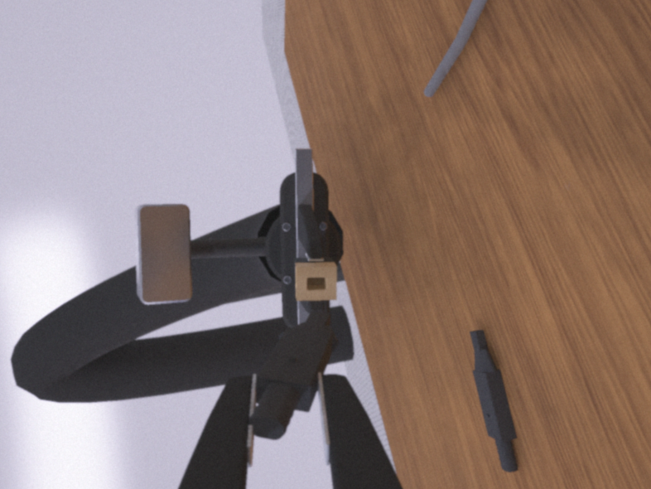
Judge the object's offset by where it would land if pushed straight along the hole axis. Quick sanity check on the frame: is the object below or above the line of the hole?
Below

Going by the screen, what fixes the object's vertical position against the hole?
Bring it higher

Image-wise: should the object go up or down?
Up

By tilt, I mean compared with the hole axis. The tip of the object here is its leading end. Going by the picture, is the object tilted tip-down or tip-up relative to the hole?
tip-up

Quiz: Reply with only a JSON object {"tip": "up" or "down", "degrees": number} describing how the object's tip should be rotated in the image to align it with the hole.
{"tip": "down", "degrees": 8}

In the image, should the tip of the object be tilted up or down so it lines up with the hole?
down

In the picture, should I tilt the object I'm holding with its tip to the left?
Yes
